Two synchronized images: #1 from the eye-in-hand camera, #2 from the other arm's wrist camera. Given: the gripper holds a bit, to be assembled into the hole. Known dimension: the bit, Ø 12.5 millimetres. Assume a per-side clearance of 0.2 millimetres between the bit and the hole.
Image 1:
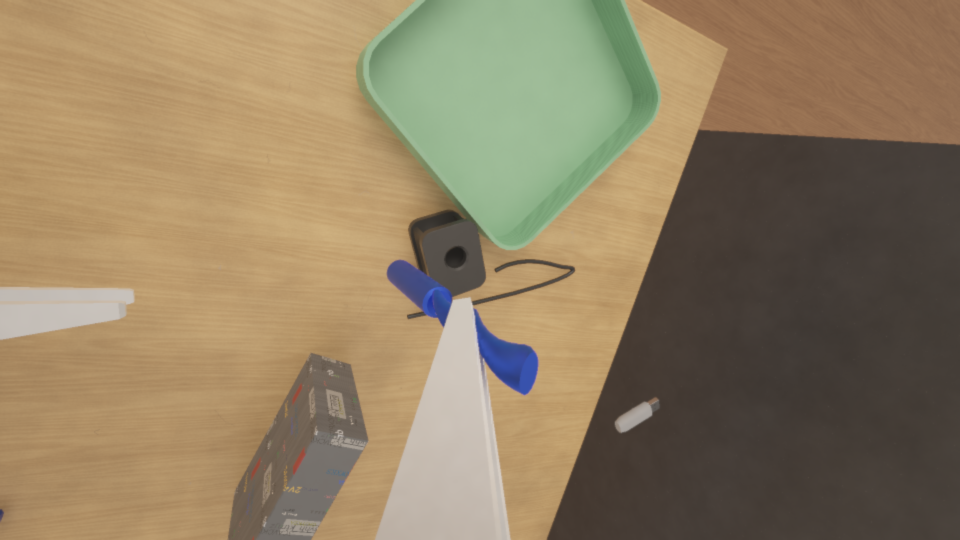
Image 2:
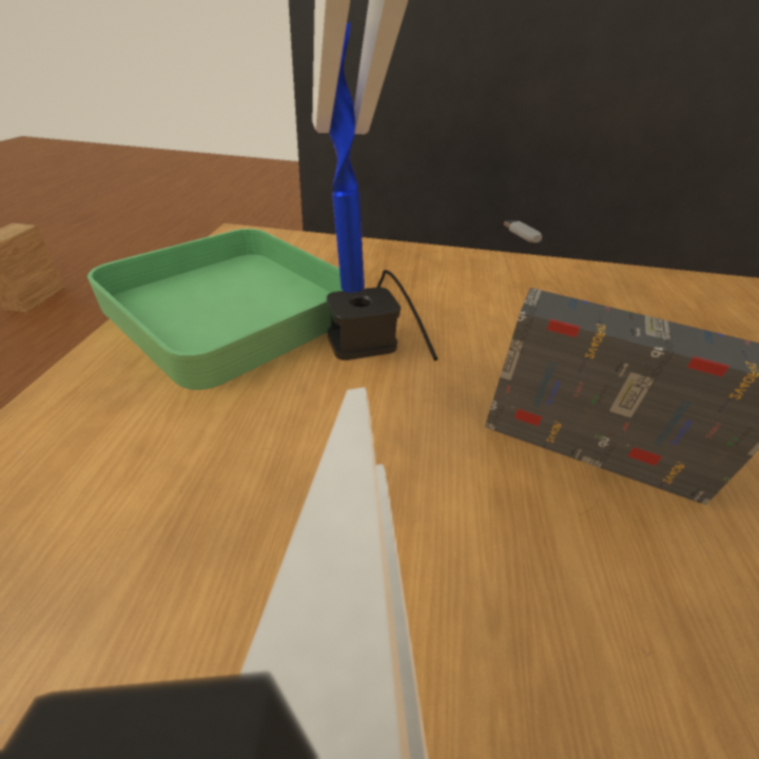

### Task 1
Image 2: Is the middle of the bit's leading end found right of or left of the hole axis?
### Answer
Left
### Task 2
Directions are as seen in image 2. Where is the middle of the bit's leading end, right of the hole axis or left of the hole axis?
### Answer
Left
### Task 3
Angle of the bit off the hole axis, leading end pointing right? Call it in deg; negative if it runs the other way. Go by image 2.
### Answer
5
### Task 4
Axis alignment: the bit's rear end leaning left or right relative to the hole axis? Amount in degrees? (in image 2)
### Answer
5 deg left
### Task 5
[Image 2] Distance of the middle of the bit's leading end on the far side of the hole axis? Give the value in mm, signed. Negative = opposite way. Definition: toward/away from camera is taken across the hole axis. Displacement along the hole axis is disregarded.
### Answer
-40.6
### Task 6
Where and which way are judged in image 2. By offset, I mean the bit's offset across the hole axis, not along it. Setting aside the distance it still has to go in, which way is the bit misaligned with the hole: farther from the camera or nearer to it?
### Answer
Nearer
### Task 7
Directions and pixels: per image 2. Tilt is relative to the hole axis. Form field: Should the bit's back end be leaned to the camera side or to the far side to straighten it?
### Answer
The back end should be leaned 6° to the camera side.
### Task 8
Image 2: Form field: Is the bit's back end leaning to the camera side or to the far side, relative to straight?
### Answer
The back end leans 6° to the far side.
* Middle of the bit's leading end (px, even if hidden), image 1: (398,271)
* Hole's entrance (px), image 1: (456,258)
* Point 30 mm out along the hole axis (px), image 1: (476,276)
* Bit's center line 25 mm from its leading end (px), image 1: (417,286)
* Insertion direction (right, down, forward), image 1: [-0.39, -0.34, 0.86]
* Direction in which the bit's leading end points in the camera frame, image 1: [-0.49, -0.25, 0.84]
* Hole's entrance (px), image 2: (360,300)
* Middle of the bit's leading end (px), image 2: (353,289)
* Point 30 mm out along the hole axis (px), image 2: (361,255)
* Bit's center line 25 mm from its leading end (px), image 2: (349,240)
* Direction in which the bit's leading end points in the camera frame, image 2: [0.03, 0.83, 0.56]
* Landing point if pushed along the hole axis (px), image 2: (352,336)
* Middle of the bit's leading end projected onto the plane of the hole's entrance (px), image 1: (386,253)
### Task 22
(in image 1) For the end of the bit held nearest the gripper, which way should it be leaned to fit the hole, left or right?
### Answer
left
